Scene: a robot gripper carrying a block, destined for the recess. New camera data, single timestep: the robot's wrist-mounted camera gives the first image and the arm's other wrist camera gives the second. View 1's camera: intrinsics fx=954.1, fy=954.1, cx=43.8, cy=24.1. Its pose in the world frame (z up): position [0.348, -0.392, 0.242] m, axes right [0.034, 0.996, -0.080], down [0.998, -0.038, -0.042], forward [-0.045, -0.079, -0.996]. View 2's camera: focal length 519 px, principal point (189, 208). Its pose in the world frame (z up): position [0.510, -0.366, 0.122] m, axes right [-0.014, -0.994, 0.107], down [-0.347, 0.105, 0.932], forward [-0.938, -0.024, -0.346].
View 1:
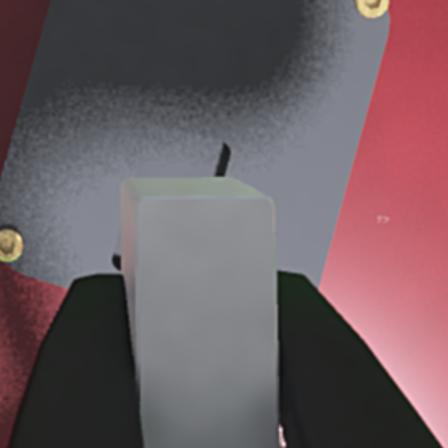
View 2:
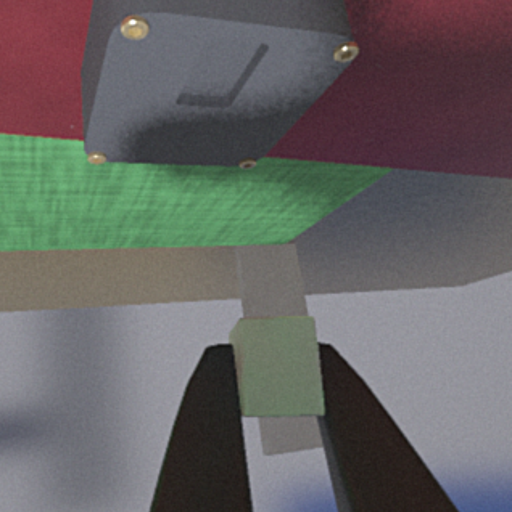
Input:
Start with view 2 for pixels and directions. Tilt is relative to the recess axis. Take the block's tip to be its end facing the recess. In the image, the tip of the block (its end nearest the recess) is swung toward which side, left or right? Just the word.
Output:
right
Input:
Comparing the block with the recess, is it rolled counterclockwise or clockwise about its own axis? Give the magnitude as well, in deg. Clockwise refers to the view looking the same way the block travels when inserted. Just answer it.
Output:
Counterclockwise, 16°
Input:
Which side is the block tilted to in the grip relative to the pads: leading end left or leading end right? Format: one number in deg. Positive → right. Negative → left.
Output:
0
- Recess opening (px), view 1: (171, 206)
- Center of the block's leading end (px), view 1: (181, 289)
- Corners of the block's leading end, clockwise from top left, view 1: (119, 177), (239, 176), (244, 402), (123, 404)
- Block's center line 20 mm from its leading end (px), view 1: (206, 327)
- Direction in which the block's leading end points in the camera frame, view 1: [0.00, 0.05, 1.00]
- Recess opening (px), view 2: (219, 76)
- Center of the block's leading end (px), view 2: (266, 325)
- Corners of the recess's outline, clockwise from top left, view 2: (207, 37), (271, 44), (228, 108), (174, 104)
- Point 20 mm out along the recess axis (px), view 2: (228, 136)
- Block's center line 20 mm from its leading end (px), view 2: (273, 412)
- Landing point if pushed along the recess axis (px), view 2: (227, 74)
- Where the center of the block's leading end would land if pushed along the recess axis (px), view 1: (160, 209)
